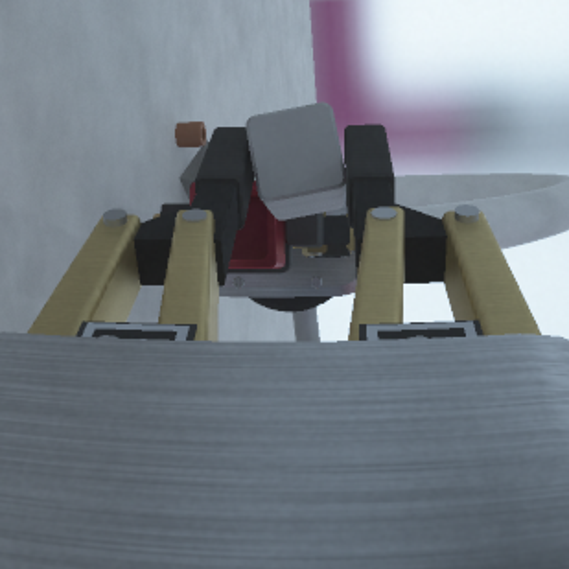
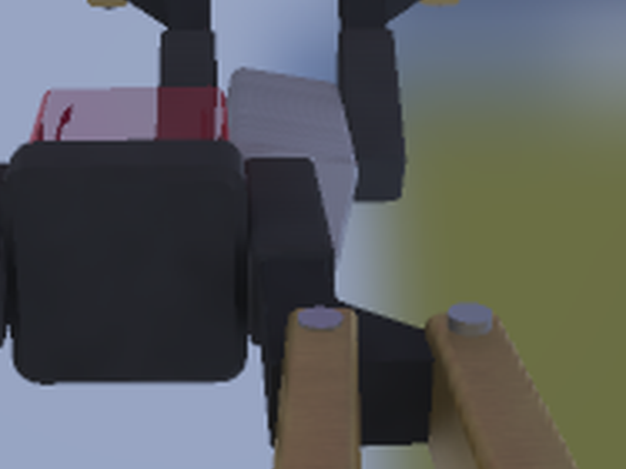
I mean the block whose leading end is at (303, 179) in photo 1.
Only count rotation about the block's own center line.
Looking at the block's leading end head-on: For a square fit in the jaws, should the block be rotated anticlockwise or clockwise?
anticlockwise
